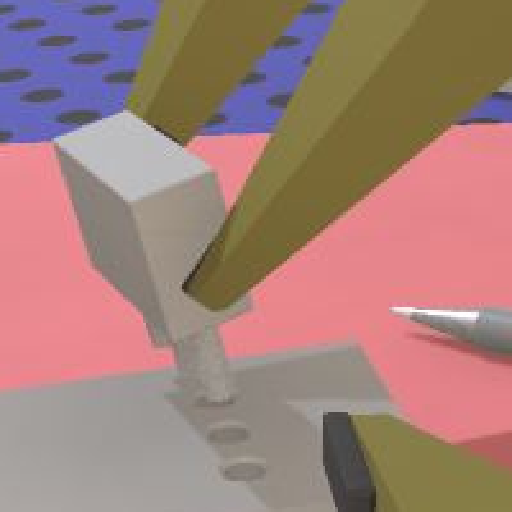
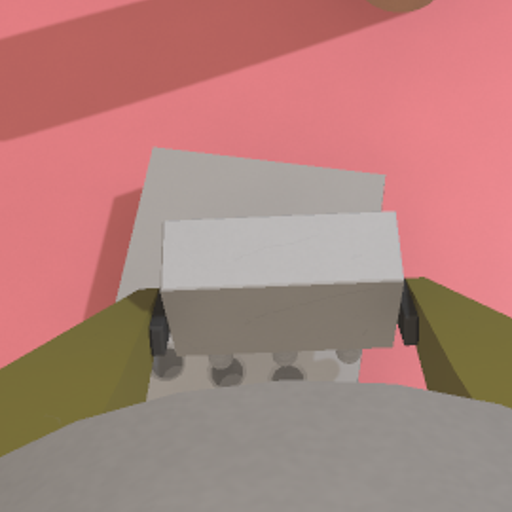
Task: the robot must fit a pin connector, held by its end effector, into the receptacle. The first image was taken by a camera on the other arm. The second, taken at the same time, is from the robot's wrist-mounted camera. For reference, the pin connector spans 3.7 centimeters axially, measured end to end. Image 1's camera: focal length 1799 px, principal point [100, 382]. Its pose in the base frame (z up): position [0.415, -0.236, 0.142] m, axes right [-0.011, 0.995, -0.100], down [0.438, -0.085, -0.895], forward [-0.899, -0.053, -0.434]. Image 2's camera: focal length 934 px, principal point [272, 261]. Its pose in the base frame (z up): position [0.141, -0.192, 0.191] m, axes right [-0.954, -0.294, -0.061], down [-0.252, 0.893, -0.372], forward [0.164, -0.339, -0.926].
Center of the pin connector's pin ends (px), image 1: [192, 366]
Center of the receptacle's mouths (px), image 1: [228, 431]
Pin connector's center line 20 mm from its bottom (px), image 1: [158, 252]
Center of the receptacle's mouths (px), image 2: [226, 371]
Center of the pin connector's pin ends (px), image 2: [284, 355]
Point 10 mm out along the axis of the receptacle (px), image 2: [220, 356]
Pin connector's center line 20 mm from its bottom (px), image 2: [282, 302]
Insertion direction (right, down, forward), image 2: [0.06, 0.37, 0.93]
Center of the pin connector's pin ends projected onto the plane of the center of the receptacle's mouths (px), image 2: [286, 364]
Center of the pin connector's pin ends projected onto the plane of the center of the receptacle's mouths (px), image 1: [195, 402]
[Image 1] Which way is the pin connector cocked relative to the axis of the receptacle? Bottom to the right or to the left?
Right
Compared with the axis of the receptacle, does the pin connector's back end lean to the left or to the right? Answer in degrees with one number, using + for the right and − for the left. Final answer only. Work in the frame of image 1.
-10
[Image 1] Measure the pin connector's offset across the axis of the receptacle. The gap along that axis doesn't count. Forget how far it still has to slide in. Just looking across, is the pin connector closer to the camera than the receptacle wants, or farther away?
farther away
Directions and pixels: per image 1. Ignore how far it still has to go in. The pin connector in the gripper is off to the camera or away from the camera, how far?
Away from the camera, 10.7 mm.
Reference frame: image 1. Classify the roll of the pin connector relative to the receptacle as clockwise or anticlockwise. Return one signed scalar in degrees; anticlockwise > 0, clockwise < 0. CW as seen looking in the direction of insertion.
+12
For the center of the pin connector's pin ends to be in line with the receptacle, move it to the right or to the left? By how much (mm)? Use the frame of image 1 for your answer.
Right, 4.6 mm
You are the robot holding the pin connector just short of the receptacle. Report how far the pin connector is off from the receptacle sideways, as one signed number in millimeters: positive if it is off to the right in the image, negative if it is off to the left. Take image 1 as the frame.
-4.6 mm
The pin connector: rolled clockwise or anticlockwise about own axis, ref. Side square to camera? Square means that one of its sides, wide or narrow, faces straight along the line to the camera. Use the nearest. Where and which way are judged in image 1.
Anticlockwise
